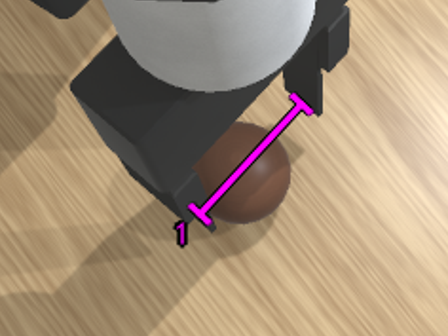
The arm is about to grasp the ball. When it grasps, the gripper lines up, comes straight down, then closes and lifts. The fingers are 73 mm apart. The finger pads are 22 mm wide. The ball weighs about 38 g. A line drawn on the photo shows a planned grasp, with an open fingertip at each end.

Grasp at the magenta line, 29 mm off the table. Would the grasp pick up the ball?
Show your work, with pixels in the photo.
Open fingertips: [199, 214] and [301, 104]
Way in: clear.
The fingers overlap it by 20 mm from their tips.
Width at the pads: 47 mm
Once gripped, the pads press on it about 10° from head-on.
Weight: about 38 g
Center of mass: [239, 173], 1 mm horizontally from the middle of where it's gripped
The pads can hold that.
Answer: Yes
